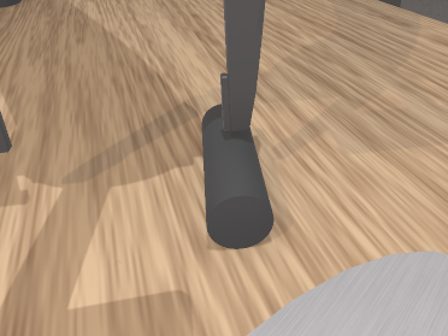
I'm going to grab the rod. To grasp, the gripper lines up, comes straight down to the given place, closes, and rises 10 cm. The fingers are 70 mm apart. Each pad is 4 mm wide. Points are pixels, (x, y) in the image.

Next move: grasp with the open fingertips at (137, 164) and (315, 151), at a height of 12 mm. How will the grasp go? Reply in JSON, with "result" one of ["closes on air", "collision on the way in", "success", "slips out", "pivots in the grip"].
{"result": "success"}
